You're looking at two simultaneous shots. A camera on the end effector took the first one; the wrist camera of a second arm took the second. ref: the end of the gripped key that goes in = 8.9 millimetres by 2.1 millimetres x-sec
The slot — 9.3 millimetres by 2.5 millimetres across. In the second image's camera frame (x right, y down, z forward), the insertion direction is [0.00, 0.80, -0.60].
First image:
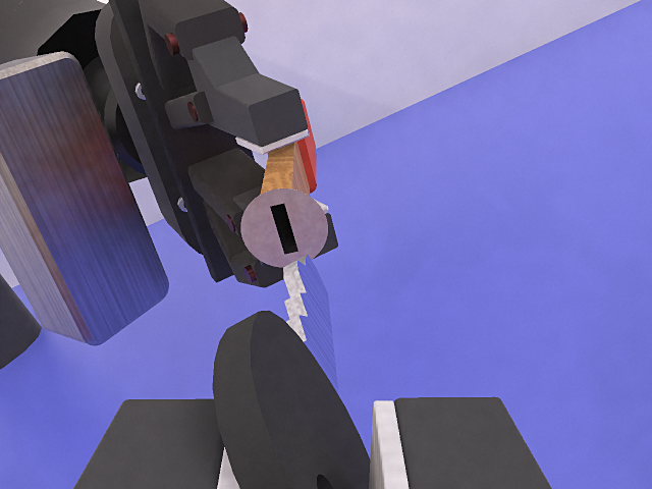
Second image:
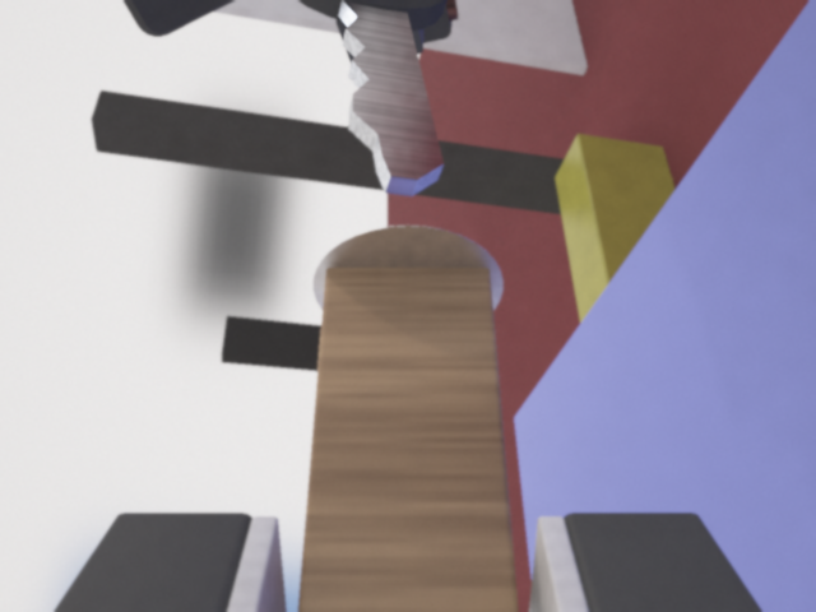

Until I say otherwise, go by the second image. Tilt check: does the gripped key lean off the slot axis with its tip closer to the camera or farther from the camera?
Closer
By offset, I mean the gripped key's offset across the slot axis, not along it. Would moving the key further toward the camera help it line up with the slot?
Yes
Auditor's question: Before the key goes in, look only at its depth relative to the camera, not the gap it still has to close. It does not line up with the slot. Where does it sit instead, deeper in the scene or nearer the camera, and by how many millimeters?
Deeper in the scene, 4 mm
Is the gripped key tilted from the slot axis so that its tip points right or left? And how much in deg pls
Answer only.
Right, 7°
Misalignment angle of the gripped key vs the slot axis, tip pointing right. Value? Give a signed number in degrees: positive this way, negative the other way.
+7
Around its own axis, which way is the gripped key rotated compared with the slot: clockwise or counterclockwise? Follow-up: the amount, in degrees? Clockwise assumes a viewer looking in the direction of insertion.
Counterclockwise, 16°
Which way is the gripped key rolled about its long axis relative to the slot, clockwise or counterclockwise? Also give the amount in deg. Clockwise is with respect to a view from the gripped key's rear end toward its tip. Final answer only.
Counterclockwise, 16°
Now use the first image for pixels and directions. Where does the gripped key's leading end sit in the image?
(305, 264)
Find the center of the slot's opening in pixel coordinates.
(284, 229)
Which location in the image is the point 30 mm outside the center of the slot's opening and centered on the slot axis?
(274, 328)
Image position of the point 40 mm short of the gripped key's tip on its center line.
(309, 429)
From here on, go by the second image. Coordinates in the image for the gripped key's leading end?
(401, 186)
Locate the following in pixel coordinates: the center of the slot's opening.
(407, 290)
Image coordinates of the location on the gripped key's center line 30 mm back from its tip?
(371, 20)
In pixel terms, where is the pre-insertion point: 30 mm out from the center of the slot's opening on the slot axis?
(407, 59)
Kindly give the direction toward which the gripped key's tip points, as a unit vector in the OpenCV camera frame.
[0.13, 0.76, -0.64]
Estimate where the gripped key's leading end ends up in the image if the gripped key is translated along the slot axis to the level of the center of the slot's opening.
(400, 321)
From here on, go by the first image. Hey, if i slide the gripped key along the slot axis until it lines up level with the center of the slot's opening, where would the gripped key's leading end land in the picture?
(306, 220)
